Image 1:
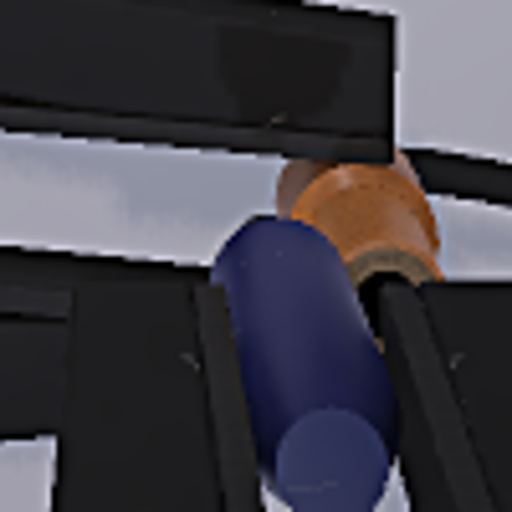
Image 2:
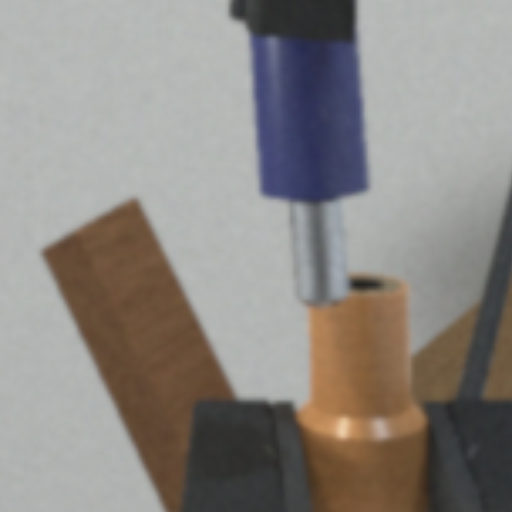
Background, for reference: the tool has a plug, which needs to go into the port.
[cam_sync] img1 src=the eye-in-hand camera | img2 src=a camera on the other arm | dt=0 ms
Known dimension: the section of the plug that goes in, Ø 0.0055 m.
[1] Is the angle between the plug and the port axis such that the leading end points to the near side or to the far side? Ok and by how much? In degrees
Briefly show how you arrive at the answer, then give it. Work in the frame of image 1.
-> If it were straight, the plug would be seen about 22° from end-on
It's seen about 19° from end-on
Its back end leans 22 - 19 = 3° to the near side, so its leading end points to the far side
So: 3° to the far side
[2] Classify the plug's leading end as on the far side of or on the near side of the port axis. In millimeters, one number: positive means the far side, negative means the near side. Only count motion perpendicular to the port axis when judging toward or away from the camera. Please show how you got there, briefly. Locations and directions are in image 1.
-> Image 1: leading end at (264, 244), port at (386, 305)
Image 2: leading end at (322, 302), port at (358, 284)
Let g be the gap along the axis, d the offset away from image 1's camera, and s the offset to the right in image 1
s ≈ -8.2 mm
In image 1 it looks -7.5 mm out along the axis: 0.41 g + 0.91 d + 0.04 s = -7.5
In image 2 it looks -1.8 mm out along the axis: 0.98 g + 0.1 d + 0.2 s = -1.8
Solving: g = 0.7 mm, d = -8.2 mm
So: -8.2
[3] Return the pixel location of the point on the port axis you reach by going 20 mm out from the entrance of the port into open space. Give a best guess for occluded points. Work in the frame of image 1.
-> (429, 419)
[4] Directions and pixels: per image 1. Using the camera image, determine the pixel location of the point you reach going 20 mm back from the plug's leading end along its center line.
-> (292, 335)
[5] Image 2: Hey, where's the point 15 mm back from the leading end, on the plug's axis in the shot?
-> (311, 149)
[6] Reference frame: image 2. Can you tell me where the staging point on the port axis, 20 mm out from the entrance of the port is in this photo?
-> (354, 94)
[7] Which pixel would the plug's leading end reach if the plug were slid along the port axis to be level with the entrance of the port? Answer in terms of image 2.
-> (322, 309)
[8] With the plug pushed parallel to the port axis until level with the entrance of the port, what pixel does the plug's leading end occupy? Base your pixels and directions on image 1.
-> (264, 241)
